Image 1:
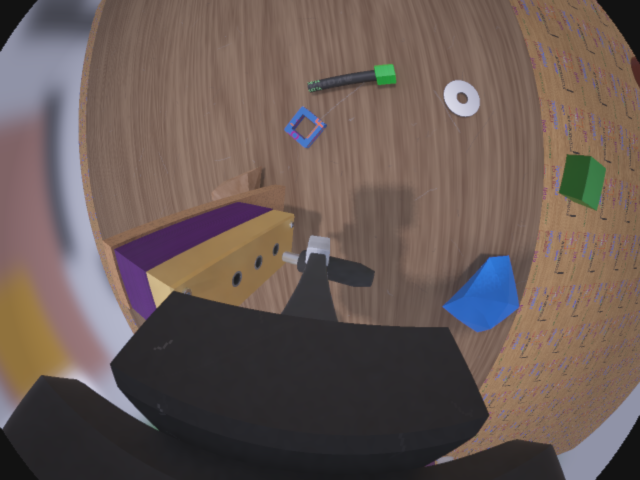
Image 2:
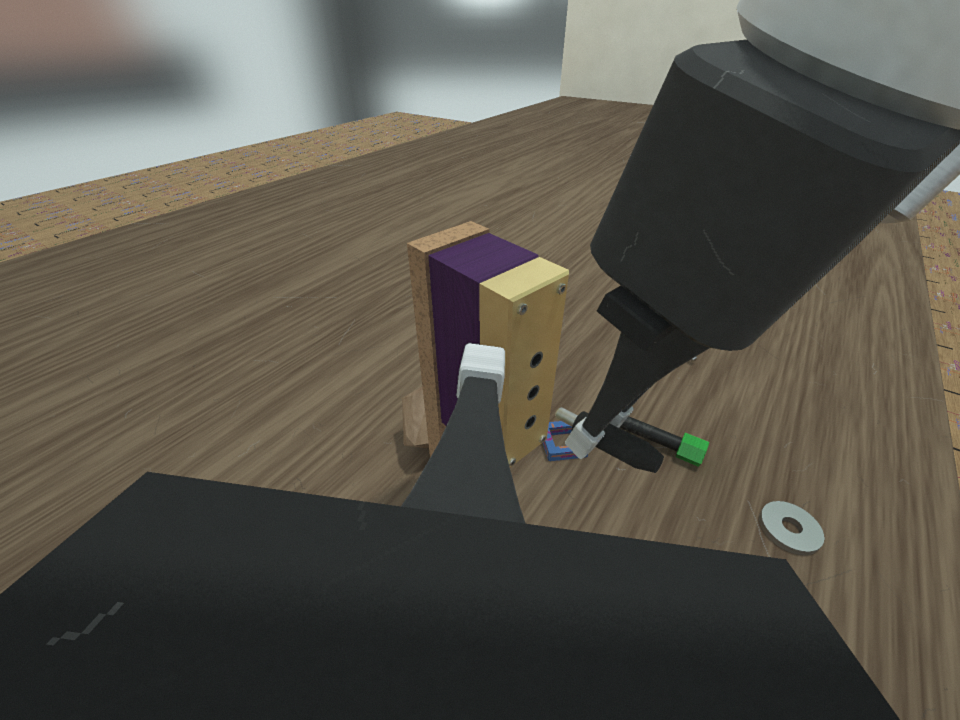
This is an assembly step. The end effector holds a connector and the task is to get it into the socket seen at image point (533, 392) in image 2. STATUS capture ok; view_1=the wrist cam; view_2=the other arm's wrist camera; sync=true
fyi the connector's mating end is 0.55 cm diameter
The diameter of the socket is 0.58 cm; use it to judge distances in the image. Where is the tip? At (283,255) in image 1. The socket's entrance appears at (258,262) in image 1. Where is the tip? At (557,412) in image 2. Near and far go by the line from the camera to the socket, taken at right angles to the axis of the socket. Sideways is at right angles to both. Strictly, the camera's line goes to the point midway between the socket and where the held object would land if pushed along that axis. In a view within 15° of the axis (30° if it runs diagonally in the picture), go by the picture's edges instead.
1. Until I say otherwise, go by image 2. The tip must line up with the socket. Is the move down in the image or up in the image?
Up
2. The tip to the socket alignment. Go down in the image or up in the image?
Up
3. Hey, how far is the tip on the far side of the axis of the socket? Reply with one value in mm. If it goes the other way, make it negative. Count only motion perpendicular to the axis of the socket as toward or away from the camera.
7.8
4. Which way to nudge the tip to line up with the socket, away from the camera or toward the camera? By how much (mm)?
7.8 mm toward
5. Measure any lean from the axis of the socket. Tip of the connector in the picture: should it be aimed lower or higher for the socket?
higher
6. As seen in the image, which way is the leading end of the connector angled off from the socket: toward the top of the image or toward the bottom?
bottom
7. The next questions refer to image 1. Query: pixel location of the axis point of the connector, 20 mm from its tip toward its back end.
(319,265)
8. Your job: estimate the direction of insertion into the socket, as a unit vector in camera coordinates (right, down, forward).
[-0.93, -0.23, 0.27]
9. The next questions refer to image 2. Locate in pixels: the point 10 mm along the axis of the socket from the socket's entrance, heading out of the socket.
(550,404)
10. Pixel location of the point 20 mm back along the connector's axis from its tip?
(597,432)
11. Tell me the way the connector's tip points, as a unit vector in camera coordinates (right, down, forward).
[-0.71, -0.34, 0.61]
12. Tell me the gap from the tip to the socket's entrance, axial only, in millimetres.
11.3
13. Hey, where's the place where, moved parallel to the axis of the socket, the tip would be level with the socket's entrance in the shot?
(538,399)
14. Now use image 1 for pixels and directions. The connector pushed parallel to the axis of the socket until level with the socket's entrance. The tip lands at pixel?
(265,250)
